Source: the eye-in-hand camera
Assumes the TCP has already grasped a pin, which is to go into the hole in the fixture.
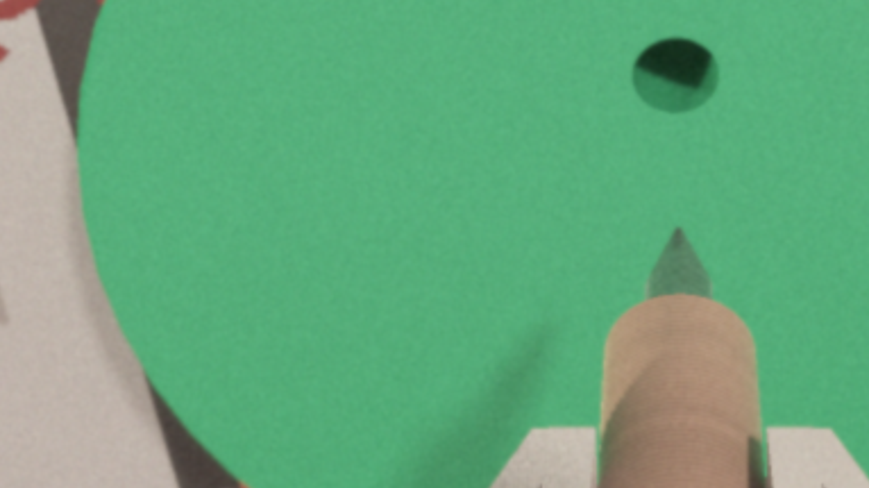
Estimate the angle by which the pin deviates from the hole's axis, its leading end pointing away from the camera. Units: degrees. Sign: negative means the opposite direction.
2
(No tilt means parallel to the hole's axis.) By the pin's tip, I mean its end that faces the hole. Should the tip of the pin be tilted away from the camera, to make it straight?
No
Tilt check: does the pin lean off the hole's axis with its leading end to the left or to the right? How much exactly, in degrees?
right, 1 deg
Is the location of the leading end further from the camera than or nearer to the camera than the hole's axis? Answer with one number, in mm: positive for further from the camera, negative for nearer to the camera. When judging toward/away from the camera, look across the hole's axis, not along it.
2.5
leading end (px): (678, 230)
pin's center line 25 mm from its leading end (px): (681, 468)
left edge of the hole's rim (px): (631, 77)
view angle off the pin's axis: 34 deg
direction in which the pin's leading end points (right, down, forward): [0.03, -0.42, 0.91]
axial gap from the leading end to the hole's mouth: 18.2 mm
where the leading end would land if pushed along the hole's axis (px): (672, 101)
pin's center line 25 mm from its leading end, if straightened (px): (689, 477)
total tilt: 2 deg
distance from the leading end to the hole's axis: 2.5 mm
